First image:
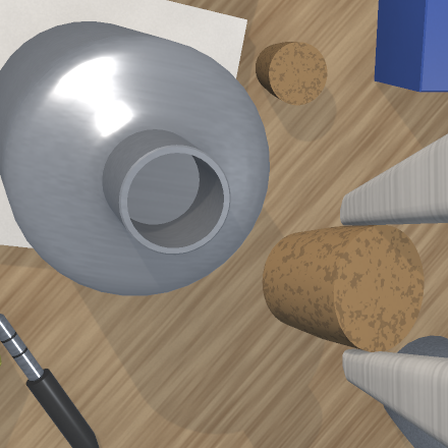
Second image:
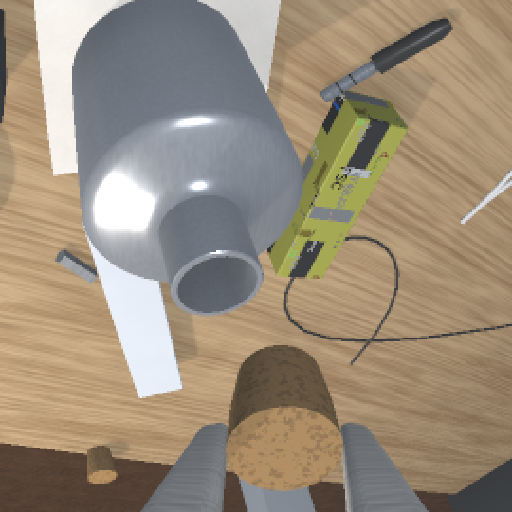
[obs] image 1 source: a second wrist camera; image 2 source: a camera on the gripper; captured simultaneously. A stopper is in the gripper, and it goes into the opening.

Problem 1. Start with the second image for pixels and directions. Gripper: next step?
Tilt the stopper's back end 9° to the right and 20° further from the camera, pivoting on its leading end. Move the stopper 8.0 mm to the left and 14.1 mm further from the camera. Then slide it straight in.
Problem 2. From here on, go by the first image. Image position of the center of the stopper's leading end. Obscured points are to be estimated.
(299, 279)
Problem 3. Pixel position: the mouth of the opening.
(176, 201)
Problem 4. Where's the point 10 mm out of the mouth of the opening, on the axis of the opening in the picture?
(186, 210)
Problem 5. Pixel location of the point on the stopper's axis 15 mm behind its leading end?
(350, 285)
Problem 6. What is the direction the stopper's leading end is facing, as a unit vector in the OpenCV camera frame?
[-0.69, -0.05, 0.72]
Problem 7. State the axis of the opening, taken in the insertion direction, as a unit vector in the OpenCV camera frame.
[-0.41, -0.27, 0.87]
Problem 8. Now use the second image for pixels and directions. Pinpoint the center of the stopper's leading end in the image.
(279, 379)
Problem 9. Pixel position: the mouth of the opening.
(217, 285)
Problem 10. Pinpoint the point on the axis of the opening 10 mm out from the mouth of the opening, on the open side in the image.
(225, 312)
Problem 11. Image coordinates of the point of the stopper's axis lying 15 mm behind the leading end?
(282, 423)
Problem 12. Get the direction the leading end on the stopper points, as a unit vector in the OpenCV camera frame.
[-0.05, -0.66, 0.75]
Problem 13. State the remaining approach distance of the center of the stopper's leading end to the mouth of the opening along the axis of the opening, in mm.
44.6 mm
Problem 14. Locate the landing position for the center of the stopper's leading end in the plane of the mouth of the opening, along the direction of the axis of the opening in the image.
(235, 244)
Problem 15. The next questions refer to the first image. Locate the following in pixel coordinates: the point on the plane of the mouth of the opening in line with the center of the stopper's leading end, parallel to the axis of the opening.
(235, 225)
